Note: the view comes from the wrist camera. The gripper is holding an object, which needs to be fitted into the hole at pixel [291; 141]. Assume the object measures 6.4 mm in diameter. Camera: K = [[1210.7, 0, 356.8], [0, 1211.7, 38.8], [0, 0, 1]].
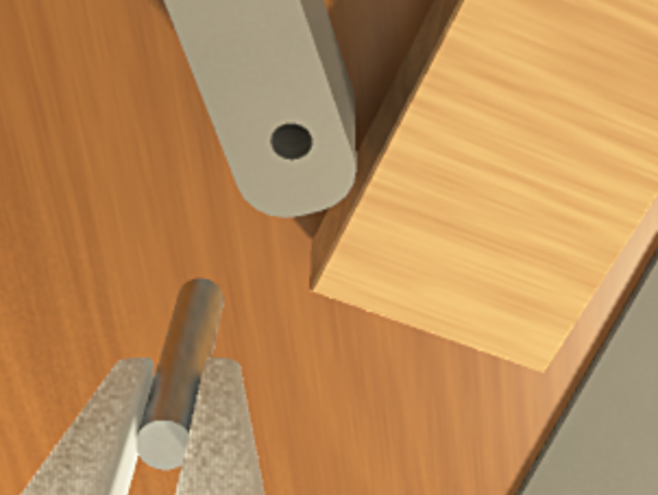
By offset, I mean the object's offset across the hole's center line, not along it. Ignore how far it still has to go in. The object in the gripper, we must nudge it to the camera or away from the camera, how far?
To the camera, 8 mm.
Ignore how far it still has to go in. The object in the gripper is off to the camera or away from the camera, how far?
Away from the camera, 8 mm.
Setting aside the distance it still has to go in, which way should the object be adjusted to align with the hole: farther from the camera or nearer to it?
Nearer
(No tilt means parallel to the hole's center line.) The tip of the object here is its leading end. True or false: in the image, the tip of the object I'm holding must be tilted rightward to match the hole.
False
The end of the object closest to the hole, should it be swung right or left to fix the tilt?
It should be swung left.
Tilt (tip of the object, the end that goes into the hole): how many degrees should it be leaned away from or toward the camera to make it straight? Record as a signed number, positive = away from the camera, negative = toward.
-8°
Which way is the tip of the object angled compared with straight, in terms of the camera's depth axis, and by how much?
Away from the camera, 8°
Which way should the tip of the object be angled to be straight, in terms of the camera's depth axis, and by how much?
Toward the camera, 8°
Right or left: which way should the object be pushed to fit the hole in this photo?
It should be pushed to the right.
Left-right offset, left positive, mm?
10 mm
